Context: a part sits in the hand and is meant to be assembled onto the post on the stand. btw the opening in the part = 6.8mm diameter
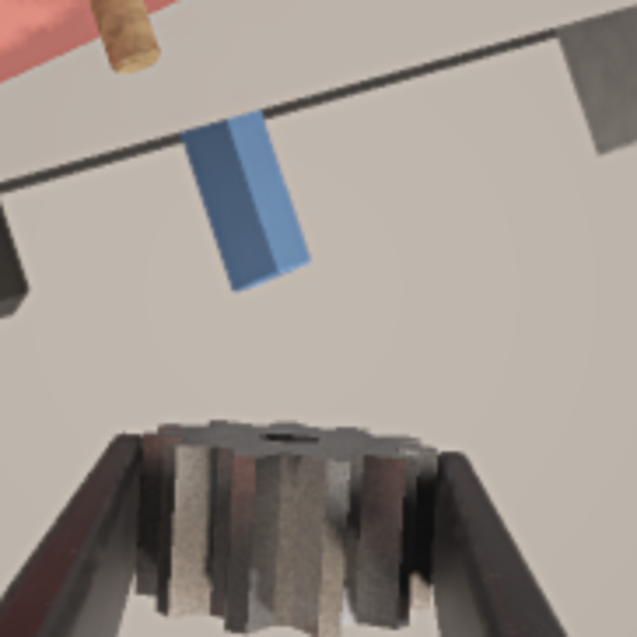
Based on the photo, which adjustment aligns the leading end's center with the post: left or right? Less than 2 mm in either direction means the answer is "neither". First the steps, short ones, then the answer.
Leading end at [290, 438], post at [137, 66]
Gap along the axis ≈ 43.9 mm
Pushed straight on, it lands at [162, 59]
Its miss has a component of 25.6 px right
Scale that way ≈ 9.12 px/mm
Offset = 25.6 / 9.12 = 2.8 mm
So: left

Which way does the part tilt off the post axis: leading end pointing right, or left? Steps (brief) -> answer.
Leading end at [290, 438]
10 mm back along its center line: [285, 529]
If it were straight, that would be at [319, 525]
The difference has a component of 33.8 px left
At about 9.16 px/mm, that's 33.8 / 9.16 = 3.7 mm
Its tail end leans asin(3.7 / 10) = 22° that way, so its leading end points right
So: right

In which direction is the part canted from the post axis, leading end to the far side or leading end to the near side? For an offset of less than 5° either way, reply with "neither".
neither

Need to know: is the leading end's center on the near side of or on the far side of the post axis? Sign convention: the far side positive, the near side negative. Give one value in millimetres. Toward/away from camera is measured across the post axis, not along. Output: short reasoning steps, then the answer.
Leading end at [290, 438], post at [137, 66]
Gap along the axis ≈ 43.9 mm
Pushed straight on, it lands at [162, 59]
Its miss has a component of 1.4 px to the far side
Scale that way ≈ 2.18 px/mm
Offset = 1.4 / 2.18 = 0.6 mm
So: 0.6
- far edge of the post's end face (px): [139, 71]
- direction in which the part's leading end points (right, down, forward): [0.05, -1.00, 0.00]
